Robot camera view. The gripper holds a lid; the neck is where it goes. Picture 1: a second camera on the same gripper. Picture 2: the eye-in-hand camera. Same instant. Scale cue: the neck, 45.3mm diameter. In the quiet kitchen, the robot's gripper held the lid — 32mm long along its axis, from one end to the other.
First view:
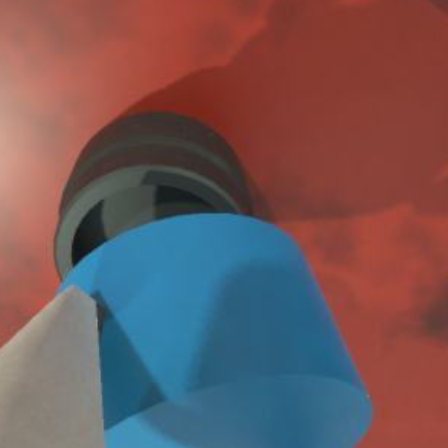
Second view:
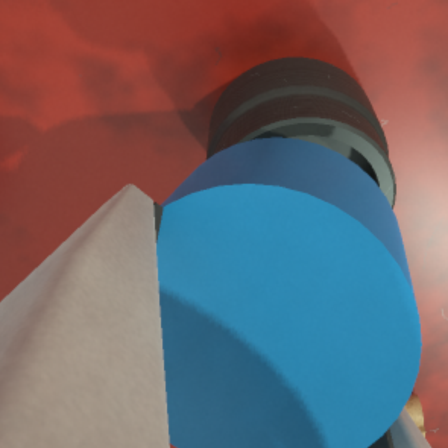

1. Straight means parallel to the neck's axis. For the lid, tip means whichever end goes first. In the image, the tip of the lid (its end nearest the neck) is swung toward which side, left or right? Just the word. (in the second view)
right
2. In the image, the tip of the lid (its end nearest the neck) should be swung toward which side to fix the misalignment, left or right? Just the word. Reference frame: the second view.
left
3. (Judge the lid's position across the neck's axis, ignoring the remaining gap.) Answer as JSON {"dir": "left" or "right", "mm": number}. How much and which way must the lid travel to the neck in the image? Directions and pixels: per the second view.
{"dir": "right", "mm": 6.7}
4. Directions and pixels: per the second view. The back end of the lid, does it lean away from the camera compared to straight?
No
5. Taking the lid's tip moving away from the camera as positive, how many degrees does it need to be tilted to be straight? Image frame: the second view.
-18.3°
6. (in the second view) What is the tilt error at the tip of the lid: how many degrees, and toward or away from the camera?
18.3° away from the camera
